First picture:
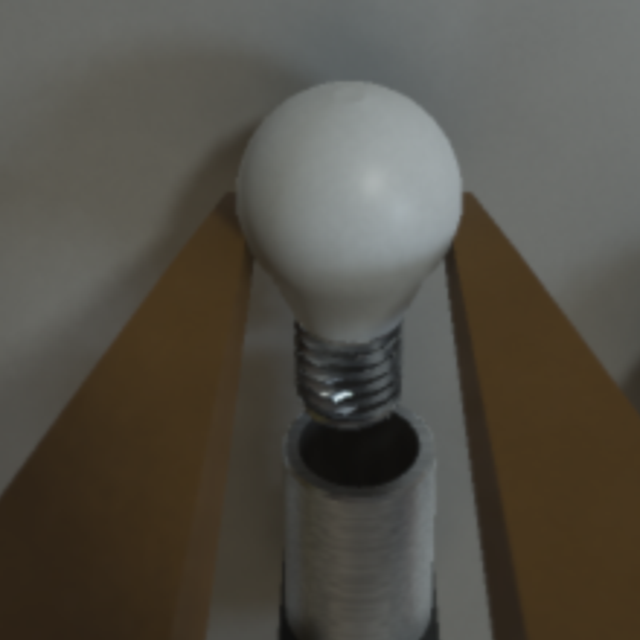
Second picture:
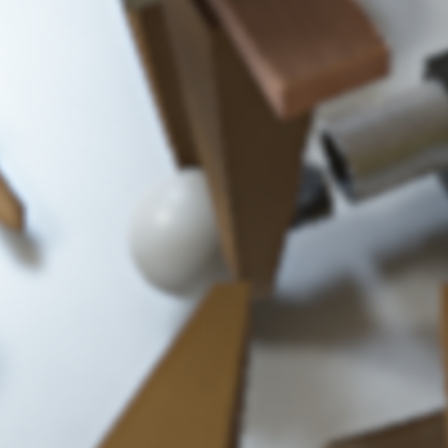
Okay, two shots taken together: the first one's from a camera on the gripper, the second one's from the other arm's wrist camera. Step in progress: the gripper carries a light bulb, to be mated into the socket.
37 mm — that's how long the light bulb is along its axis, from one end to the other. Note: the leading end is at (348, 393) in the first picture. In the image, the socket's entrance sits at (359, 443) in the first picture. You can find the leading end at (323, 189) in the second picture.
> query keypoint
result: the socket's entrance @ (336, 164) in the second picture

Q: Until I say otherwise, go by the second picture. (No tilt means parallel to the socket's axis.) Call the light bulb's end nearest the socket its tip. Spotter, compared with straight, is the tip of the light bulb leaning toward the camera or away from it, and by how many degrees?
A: Away from the camera, 3.0°
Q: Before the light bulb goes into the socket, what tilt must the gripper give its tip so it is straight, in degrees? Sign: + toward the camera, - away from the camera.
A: +3.0°
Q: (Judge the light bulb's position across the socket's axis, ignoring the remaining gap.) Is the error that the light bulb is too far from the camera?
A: Yes
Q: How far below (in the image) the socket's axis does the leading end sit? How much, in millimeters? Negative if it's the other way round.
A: +3
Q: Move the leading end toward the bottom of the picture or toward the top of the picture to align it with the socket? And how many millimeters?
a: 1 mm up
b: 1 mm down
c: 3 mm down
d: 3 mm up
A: d
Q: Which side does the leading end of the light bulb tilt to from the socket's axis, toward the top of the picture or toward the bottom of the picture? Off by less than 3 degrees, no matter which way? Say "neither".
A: neither
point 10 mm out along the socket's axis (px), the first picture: (359, 366)
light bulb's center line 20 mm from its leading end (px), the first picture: (349, 243)
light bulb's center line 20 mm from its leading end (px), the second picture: (222, 224)
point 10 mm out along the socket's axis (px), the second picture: (286, 183)
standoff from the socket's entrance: 3 mm
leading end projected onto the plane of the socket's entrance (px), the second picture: (338, 182)
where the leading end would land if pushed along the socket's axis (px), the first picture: (348, 417)
